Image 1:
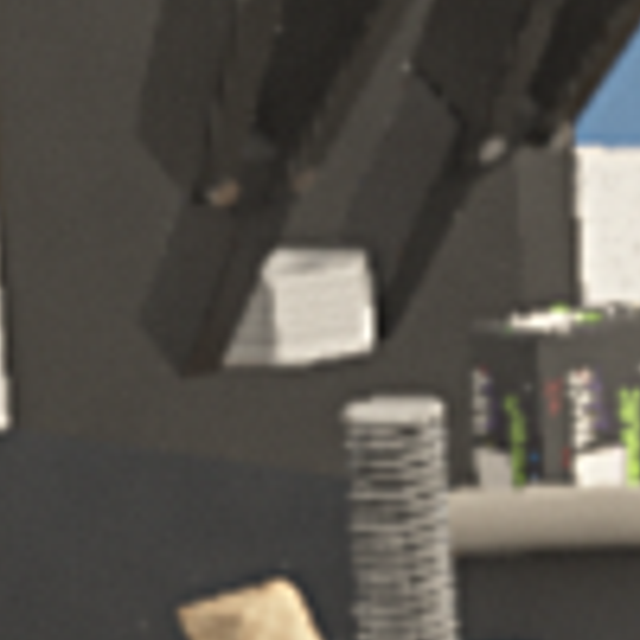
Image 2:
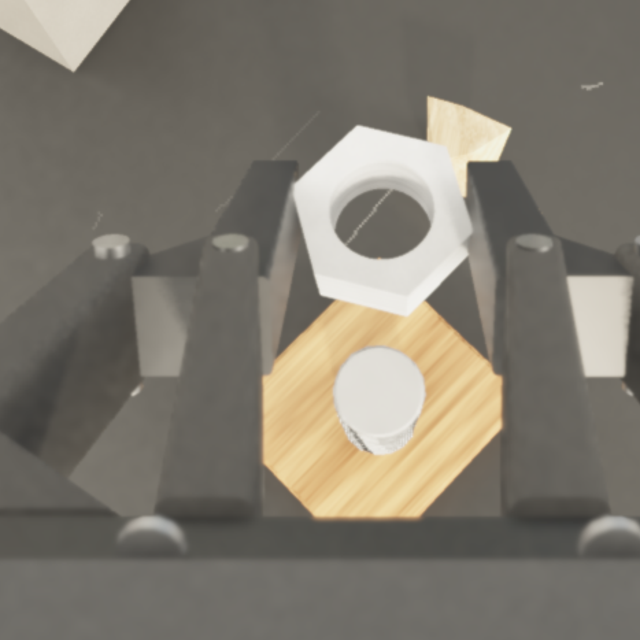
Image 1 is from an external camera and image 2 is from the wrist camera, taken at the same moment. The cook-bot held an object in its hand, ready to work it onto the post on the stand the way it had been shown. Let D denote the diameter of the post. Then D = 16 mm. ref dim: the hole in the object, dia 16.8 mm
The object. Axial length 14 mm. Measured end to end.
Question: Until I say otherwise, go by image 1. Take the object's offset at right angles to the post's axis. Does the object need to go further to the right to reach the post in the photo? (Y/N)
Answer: Y

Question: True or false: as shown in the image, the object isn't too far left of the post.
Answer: False

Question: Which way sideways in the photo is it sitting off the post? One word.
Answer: left

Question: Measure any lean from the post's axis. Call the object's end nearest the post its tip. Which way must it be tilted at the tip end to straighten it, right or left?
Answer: left

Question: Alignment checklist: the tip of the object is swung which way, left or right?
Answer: right

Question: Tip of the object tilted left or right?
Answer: Right

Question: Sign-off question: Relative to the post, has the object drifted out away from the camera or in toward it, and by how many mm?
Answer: Out away from the camera, 20 mm

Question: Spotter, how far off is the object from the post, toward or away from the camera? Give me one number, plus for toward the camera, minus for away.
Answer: -20 mm

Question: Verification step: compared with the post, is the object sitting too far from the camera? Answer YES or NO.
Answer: YES
